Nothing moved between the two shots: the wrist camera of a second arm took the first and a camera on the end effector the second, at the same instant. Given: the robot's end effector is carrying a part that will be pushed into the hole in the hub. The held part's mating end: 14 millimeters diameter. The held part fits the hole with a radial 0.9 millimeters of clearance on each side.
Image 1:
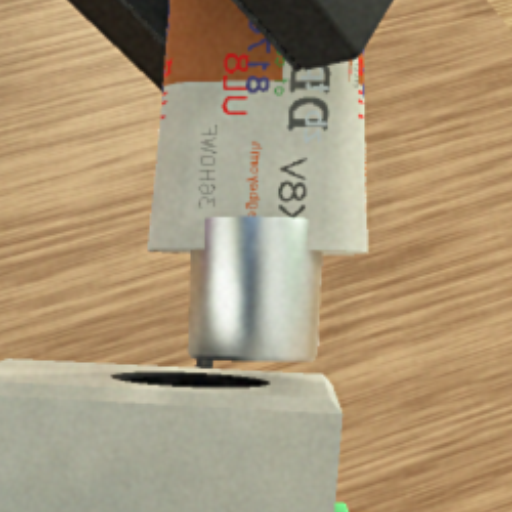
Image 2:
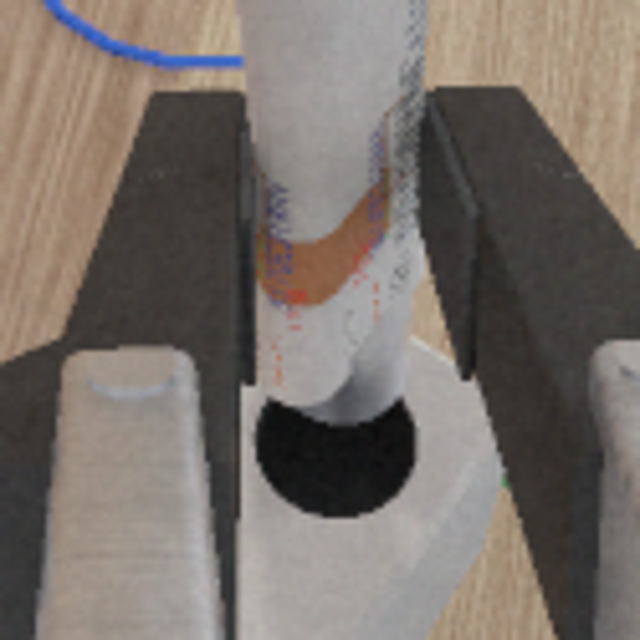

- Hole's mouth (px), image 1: [190, 379]
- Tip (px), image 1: [251, 359]
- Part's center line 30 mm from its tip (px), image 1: [263, 62]
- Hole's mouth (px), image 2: [336, 439]
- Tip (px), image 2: [341, 366]
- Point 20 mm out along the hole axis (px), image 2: [345, 342]
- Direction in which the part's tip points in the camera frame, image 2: [0.02, 0.68, 0.74]
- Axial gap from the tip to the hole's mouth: 2 mm
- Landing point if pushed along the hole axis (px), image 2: [340, 376]
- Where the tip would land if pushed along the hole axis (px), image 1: [250, 379]
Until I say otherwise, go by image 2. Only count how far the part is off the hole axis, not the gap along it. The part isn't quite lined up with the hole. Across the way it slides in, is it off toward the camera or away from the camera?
away
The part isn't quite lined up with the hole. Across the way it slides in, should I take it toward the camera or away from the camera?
toward
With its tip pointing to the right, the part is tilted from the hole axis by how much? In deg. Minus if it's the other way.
3
